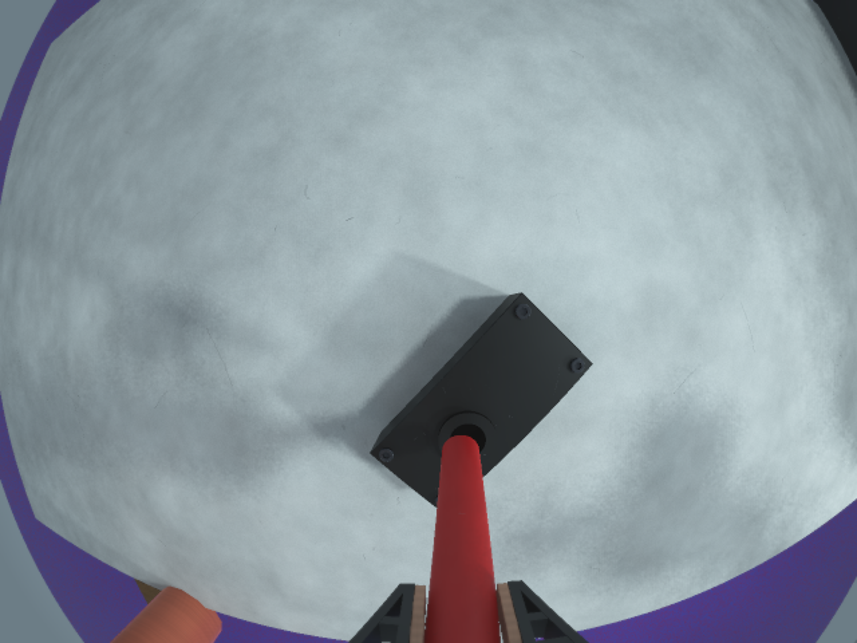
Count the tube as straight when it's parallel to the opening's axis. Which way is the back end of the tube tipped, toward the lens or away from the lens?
Away from the lens

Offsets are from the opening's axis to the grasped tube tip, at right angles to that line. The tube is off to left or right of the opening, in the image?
Left

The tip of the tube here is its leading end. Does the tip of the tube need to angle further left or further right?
Further left

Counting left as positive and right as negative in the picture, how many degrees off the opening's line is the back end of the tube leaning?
2°

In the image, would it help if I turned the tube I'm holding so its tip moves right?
No

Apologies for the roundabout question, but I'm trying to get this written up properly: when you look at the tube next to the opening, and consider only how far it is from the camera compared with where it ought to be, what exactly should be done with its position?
Move it farther from the camera

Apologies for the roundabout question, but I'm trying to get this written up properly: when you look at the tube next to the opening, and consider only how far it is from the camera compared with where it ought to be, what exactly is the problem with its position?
It's too close to the camera

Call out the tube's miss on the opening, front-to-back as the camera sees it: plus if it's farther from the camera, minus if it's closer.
-3 mm
